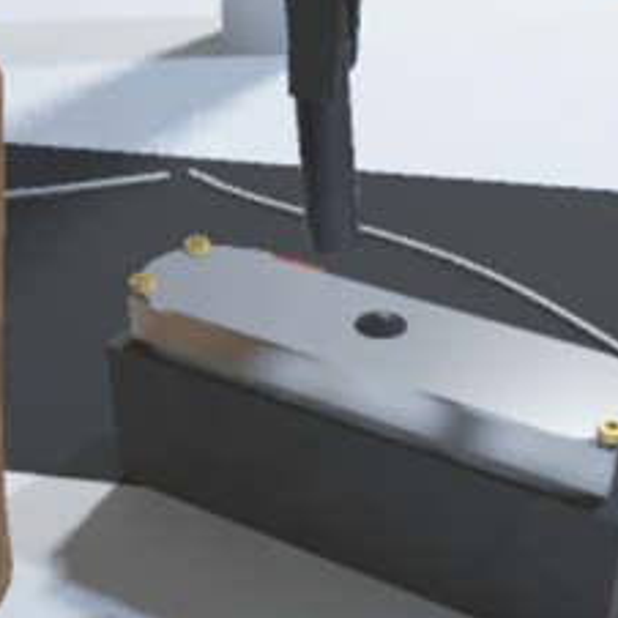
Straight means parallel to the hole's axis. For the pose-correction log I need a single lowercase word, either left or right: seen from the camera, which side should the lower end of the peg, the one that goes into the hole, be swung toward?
left
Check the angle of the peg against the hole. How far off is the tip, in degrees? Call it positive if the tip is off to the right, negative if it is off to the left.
+4°
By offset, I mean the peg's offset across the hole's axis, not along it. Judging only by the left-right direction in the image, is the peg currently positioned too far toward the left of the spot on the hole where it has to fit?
Yes
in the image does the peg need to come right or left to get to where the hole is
right
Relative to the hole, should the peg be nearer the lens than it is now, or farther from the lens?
Farther
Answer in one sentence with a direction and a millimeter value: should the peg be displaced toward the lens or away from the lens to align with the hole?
It should be displaced 6.5 mm away from the lens.
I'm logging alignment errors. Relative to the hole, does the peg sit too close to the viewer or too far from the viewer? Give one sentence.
It sits too close to the viewer.
